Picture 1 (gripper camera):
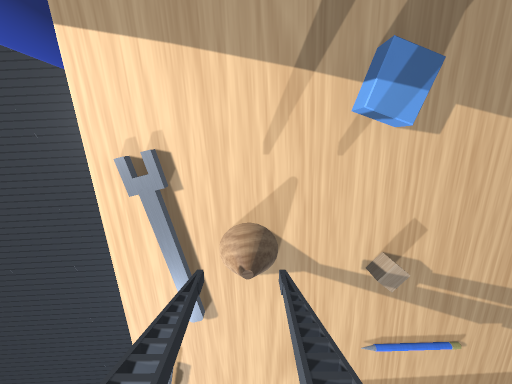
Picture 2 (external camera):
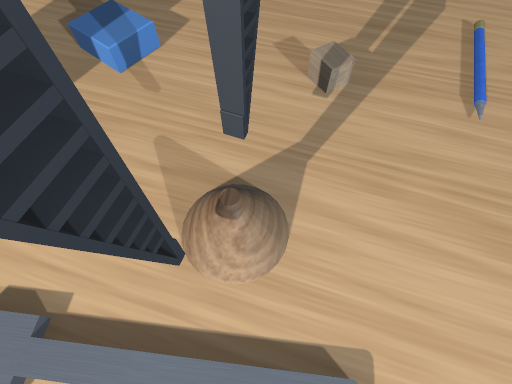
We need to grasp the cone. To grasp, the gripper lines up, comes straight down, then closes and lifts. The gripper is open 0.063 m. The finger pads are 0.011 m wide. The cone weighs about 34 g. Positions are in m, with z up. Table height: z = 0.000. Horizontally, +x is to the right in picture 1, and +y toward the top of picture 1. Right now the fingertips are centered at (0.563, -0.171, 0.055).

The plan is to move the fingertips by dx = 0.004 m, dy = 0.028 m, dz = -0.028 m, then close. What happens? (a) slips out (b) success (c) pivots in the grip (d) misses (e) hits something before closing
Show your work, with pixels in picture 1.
Open fingertips: (213, 230) and (280, 230)
Their height above the table: 0.027 m
Way in: clear.
Between the pads: nothing. They close 0.015 m to the side of it.
Answer: d
